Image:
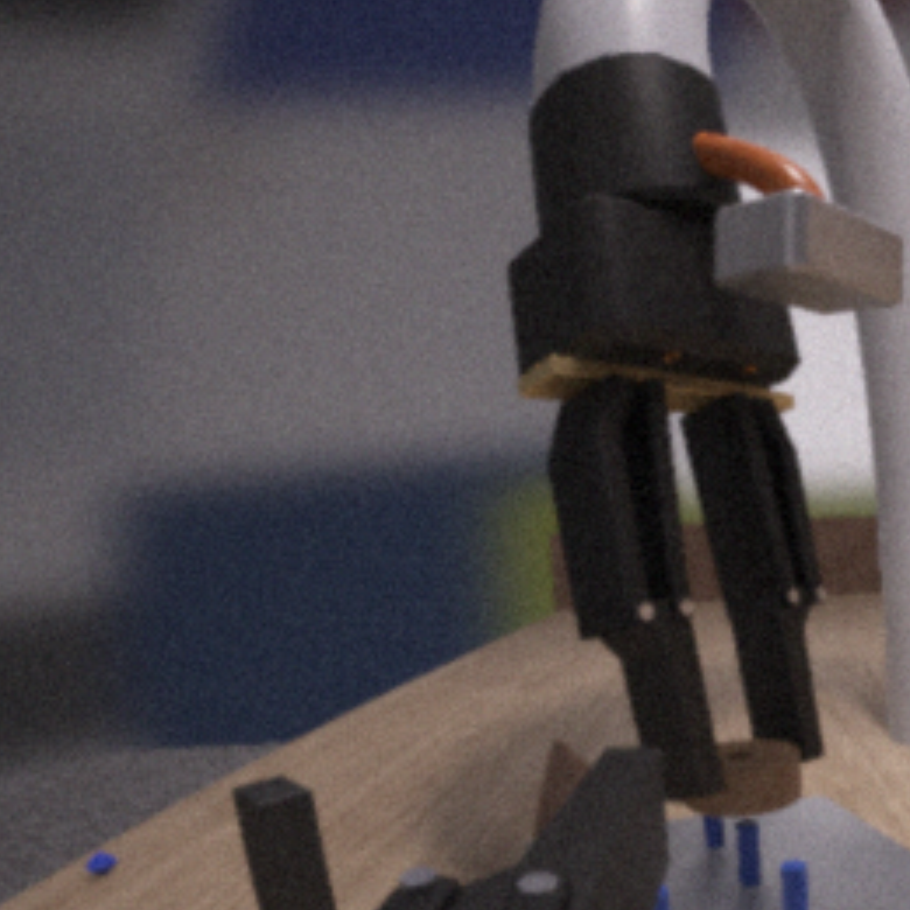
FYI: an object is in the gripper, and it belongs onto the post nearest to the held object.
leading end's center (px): (742, 796)
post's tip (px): (746, 822)
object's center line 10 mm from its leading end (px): (740, 767)
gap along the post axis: 8.9 mm
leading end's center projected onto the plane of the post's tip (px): (744, 823)

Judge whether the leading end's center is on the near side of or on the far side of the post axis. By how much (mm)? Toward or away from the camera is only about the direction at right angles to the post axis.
Hard to tell from this view: probably between 3.0 mm to the near side and 12.0 mm to the far side. I'd look again from closer, or from another side.

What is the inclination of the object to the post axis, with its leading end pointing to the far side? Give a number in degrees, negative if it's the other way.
1
